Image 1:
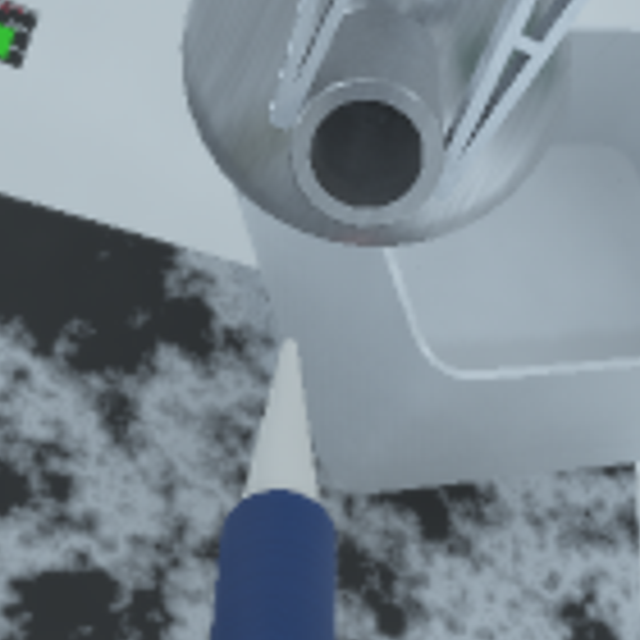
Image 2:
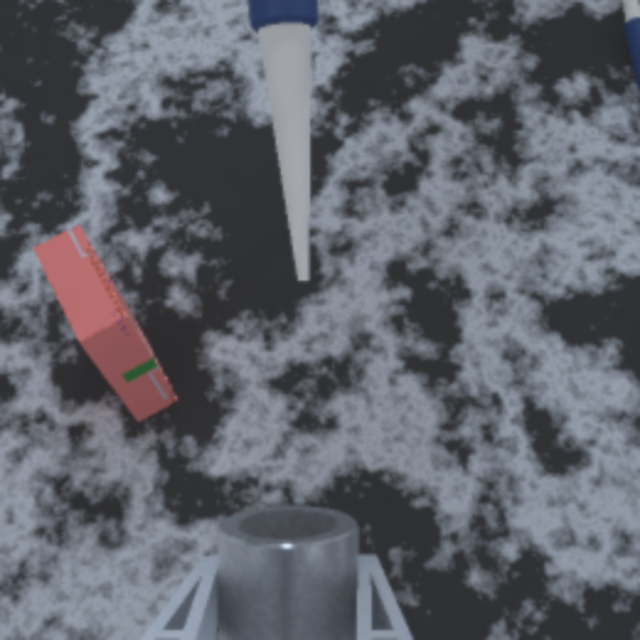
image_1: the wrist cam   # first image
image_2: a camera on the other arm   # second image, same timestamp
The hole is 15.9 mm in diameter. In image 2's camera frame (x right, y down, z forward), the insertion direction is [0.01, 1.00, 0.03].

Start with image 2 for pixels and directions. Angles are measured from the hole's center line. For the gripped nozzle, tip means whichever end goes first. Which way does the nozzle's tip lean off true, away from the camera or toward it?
Toward

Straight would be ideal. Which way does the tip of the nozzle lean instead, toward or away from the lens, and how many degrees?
Toward the lens, 3°
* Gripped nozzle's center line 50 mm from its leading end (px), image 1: (276, 574)
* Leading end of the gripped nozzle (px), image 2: (303, 280)
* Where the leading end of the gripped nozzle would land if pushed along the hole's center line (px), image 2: (305, 497)
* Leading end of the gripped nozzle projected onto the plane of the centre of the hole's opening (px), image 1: (307, 243)
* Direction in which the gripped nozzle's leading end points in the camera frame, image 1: [-0.04, -0.36, 0.93]
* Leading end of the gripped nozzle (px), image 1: (289, 345)
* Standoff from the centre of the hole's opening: 37.0 mm
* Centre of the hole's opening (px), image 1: (366, 154)
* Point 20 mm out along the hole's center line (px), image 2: (286, 395)

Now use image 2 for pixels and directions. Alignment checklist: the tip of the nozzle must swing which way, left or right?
left

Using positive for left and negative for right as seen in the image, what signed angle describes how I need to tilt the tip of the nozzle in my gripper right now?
4°
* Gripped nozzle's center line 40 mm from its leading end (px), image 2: (286, 45)
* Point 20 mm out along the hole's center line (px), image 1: (361, 200)

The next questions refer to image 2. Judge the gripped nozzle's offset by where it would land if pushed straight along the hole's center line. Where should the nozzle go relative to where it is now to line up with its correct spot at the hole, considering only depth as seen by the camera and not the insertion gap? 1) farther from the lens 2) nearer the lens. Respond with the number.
2

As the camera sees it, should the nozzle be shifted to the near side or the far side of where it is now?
the near side
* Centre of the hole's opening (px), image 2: (287, 523)
